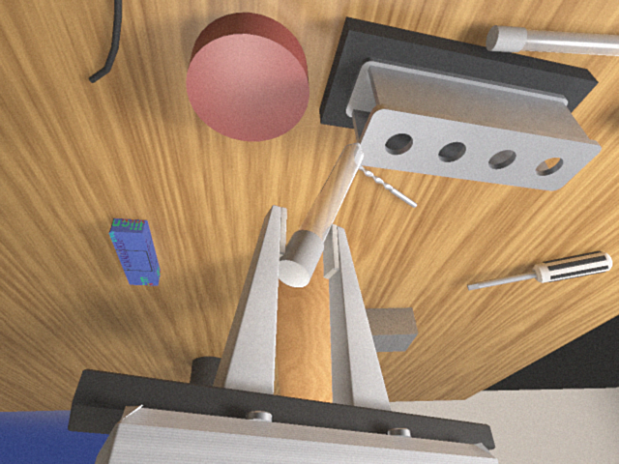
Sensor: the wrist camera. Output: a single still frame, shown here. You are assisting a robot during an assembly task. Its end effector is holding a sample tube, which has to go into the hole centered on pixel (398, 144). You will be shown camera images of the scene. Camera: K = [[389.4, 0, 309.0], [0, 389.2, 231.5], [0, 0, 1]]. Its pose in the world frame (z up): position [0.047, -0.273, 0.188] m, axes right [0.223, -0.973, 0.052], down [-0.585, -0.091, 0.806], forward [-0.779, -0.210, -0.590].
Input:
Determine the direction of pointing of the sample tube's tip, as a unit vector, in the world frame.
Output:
[-0.12, -0.41, -0.91]
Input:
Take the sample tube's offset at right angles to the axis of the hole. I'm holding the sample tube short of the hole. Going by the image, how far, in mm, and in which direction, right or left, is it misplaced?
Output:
18 mm, left
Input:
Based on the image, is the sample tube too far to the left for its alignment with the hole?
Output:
Yes
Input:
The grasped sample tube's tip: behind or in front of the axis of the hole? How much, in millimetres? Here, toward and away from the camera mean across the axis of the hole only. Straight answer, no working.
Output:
In front, 9 mm
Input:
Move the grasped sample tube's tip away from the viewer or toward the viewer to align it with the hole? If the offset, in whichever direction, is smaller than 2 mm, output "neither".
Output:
Away
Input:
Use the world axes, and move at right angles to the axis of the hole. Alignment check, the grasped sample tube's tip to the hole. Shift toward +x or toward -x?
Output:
+x
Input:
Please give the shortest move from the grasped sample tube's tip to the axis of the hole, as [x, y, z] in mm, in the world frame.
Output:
[1.8, -19.7, 0.0]
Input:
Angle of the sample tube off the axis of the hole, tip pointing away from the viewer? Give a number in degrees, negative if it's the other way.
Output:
+19
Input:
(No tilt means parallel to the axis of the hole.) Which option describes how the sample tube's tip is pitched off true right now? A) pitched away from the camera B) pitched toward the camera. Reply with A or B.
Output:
A
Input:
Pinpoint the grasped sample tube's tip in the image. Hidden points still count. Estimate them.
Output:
(357, 144)
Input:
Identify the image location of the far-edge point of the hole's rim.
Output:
(400, 154)
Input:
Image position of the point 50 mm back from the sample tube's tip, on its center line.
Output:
(324, 210)
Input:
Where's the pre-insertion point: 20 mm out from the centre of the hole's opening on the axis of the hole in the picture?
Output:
(407, 176)
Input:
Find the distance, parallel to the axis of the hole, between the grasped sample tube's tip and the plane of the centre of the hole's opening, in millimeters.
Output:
2 mm
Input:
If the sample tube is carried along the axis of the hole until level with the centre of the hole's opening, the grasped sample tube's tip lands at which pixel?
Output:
(356, 141)
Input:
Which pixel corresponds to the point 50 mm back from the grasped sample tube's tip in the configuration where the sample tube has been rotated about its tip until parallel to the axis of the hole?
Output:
(374, 235)
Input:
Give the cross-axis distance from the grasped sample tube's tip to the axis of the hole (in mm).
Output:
20 mm
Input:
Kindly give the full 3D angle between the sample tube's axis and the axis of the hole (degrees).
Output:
25°
